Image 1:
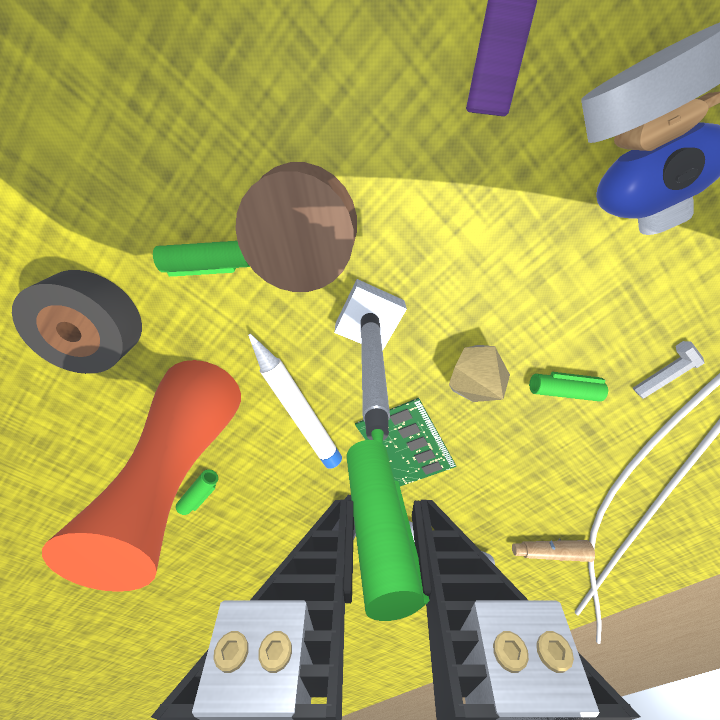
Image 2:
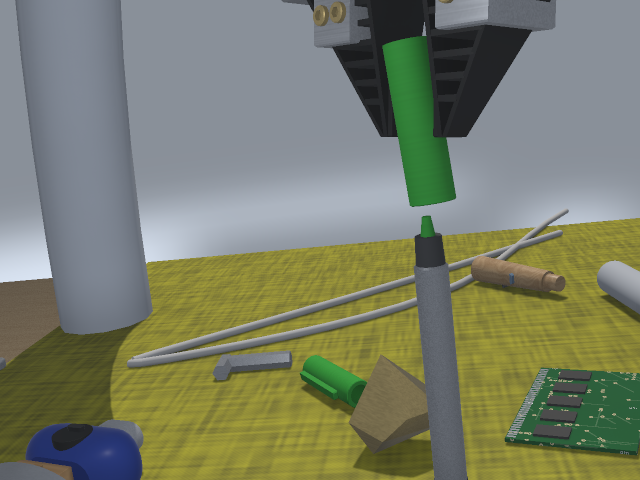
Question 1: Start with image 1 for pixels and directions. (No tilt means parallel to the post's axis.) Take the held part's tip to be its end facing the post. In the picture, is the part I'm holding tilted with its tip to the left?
Yes

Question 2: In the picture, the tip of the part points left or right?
left

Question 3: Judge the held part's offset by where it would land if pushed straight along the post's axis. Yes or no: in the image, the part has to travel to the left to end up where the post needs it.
No

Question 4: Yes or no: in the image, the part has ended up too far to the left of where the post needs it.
Yes

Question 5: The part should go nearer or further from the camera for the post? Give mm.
Further, 0.8 mm.
